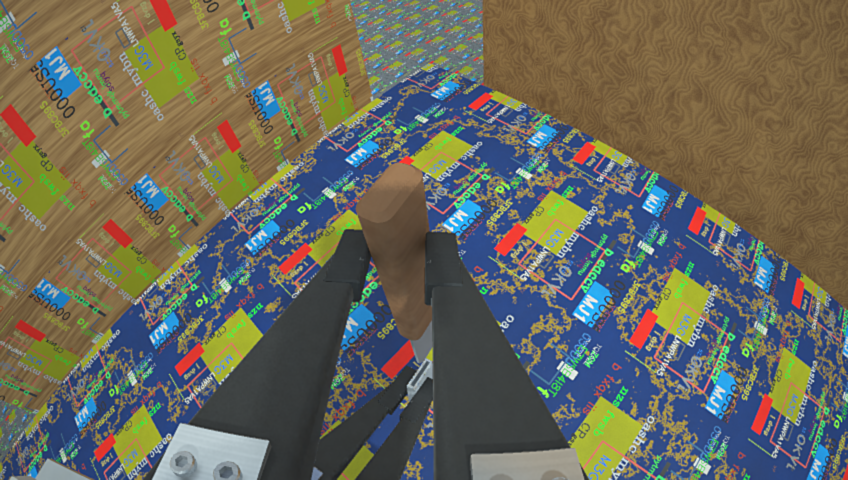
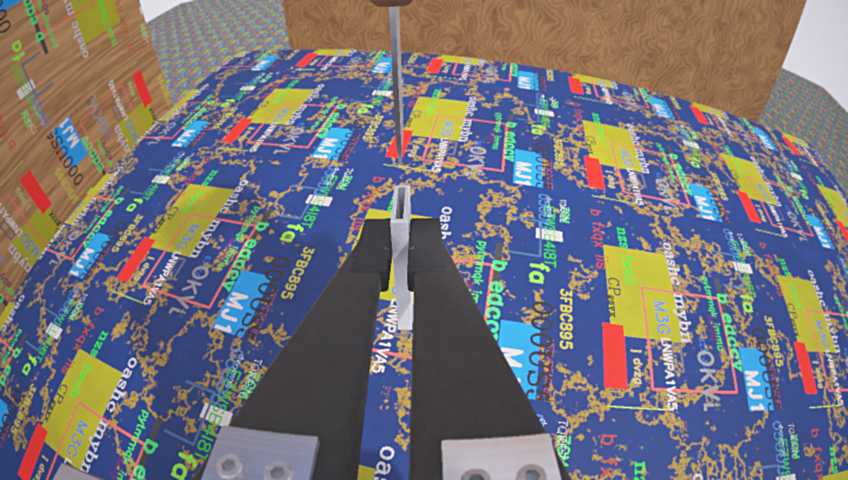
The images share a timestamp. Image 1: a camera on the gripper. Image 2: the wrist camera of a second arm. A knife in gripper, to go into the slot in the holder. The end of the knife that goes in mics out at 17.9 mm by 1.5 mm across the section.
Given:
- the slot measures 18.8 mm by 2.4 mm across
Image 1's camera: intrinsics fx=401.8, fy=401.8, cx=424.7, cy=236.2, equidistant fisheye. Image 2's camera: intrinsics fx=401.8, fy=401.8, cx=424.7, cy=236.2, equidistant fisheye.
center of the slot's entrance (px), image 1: (420, 373)
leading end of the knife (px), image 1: (427, 354)
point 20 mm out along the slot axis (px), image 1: (419, 358)
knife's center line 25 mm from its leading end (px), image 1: (423, 338)
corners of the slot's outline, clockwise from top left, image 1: (426, 360), (430, 362), (413, 386), (410, 384)
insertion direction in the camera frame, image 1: [0.00, 0.69, 0.72]
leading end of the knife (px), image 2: (400, 155)
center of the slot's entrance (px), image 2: (400, 202)
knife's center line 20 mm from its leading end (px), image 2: (398, 98)
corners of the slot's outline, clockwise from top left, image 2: (398, 187), (405, 187), (403, 218), (395, 218)
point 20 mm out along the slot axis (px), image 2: (398, 143)
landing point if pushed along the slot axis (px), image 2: (402, 189)
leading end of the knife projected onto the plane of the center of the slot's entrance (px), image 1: (427, 363)

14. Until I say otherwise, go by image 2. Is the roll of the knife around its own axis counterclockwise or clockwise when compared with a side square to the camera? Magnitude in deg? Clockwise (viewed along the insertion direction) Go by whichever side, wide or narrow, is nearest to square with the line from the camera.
clockwise, 3°

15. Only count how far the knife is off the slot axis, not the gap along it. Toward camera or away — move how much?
7.9 mm toward the camera.

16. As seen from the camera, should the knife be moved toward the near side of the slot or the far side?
near

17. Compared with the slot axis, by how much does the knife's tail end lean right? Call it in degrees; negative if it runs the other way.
-1

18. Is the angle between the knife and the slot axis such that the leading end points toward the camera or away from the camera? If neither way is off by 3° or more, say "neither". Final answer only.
away

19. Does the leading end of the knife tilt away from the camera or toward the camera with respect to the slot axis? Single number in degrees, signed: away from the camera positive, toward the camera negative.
9

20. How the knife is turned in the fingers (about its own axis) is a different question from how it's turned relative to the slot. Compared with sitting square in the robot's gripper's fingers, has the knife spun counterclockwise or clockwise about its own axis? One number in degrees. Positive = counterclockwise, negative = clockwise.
-29
